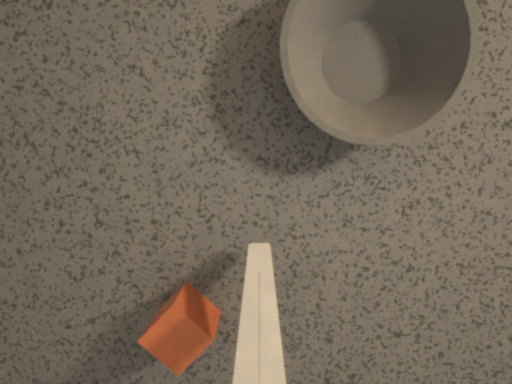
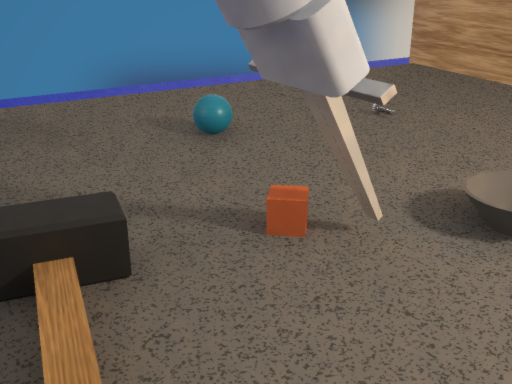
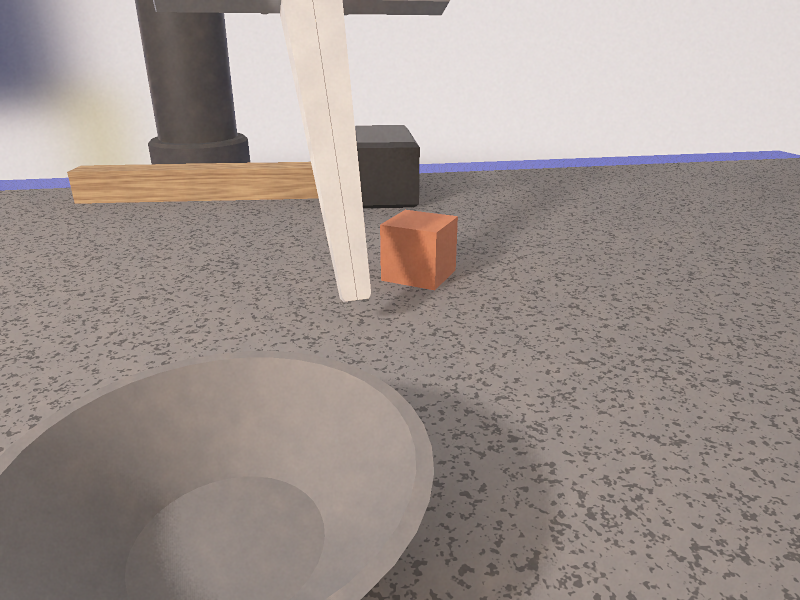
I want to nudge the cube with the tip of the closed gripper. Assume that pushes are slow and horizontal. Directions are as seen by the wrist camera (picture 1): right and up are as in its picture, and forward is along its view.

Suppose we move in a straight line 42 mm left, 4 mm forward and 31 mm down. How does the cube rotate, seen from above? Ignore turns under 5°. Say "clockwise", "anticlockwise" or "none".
anticlockwise

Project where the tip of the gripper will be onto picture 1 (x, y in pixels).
[183, 299]
